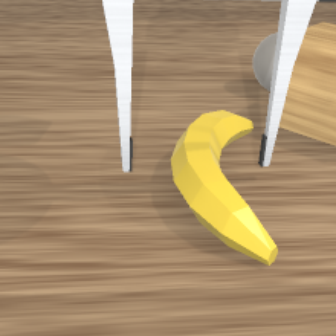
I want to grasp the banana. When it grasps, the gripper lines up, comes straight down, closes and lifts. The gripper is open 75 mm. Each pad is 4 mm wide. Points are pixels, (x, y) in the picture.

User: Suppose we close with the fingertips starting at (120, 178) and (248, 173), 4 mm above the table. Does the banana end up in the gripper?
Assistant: Yes
